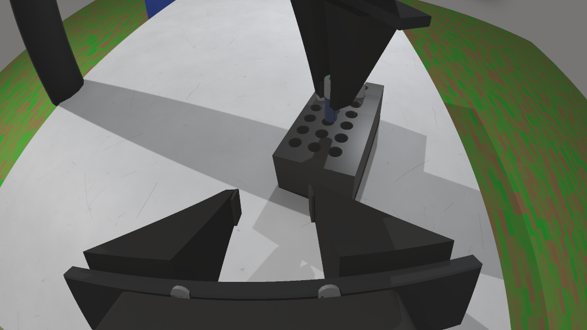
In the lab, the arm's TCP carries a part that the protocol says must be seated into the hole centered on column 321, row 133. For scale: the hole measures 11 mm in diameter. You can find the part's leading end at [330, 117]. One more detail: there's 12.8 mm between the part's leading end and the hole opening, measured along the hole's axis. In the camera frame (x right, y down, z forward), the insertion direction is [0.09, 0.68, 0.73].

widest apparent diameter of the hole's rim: 13 px
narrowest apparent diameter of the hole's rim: 8 px
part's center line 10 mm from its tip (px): [331, 110]
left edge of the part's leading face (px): [324, 117]
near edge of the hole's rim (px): [321, 137]
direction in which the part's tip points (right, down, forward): [0.10, 0.47, 0.88]
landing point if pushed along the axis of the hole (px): [330, 129]

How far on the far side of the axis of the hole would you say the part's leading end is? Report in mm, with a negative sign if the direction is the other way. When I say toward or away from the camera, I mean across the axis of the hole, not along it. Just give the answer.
5

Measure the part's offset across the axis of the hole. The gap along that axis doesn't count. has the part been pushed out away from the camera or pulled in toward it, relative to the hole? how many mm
pushed out away from the camera, 5 mm

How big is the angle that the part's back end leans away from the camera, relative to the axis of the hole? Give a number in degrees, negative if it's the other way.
-14

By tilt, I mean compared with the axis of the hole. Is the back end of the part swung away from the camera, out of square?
No

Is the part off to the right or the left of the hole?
It's off to the right.

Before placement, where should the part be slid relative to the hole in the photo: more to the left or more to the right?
It should be slid more to the left.
